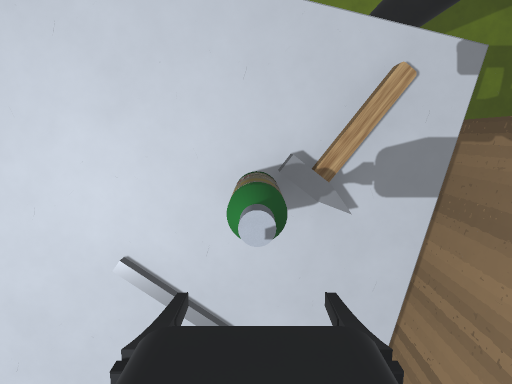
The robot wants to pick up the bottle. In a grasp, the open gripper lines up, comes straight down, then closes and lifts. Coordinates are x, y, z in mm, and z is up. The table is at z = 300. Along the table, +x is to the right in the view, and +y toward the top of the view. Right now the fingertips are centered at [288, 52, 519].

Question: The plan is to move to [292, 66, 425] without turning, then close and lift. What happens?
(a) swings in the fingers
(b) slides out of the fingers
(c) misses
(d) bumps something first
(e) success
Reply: e

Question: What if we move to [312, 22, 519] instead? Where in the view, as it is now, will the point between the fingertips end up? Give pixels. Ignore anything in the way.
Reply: [302, 352]

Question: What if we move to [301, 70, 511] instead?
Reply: [280, 259]
